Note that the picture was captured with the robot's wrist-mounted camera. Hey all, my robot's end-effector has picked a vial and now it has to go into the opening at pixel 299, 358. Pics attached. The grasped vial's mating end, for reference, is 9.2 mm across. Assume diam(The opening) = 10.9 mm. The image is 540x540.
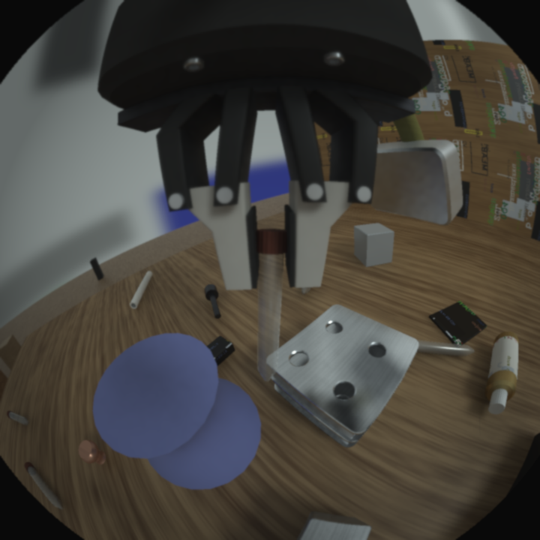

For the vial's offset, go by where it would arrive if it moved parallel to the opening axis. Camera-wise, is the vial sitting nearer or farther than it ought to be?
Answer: nearer
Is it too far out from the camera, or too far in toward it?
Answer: Too far in toward the camera, 14 mm.
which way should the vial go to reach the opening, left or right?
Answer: right
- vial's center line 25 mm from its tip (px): (268, 341)
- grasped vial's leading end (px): (266, 379)
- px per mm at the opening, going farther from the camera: 1.4
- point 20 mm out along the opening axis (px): (296, 334)
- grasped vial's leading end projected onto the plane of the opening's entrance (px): (269, 385)
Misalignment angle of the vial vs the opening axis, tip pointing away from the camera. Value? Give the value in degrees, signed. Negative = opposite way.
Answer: -10
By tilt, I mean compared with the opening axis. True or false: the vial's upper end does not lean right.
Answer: false
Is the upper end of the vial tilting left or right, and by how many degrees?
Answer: Right, 13 degrees
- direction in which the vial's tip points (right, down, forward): [-0.03, 0.96, 0.28]
